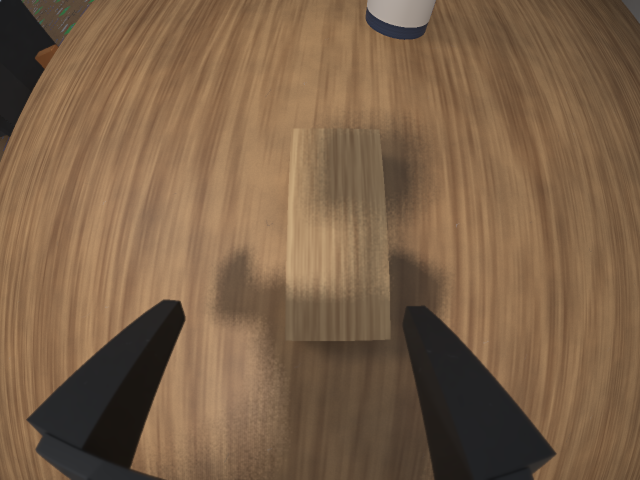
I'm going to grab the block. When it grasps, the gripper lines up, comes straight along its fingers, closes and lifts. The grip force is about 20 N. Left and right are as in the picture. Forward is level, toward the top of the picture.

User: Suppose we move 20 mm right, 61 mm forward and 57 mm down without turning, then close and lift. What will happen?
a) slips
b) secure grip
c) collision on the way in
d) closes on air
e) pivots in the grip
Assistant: b

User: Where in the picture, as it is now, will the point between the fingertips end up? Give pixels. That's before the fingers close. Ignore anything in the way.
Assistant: [338, 200]

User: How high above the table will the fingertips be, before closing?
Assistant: 22 mm
